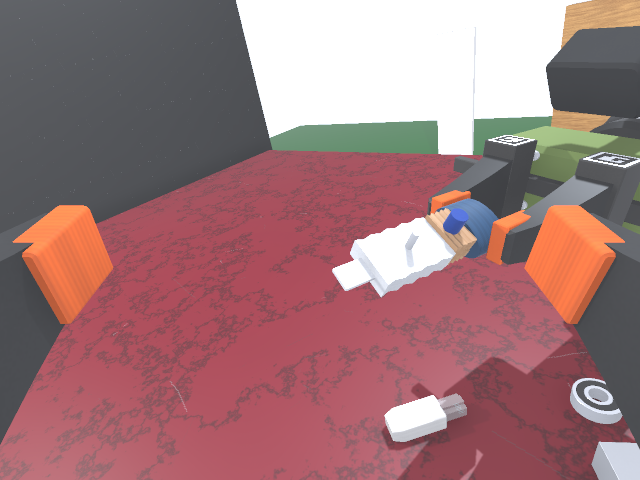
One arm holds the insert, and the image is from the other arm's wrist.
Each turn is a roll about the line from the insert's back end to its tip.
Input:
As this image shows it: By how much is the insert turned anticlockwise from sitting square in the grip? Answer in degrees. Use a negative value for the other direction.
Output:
-25
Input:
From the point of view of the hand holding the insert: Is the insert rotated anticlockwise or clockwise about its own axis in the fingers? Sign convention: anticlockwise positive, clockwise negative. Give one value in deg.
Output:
25
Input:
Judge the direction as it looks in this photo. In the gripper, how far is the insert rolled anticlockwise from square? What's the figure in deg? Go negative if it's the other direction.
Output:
-25
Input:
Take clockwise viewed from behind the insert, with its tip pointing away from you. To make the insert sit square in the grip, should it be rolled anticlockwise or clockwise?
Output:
clockwise
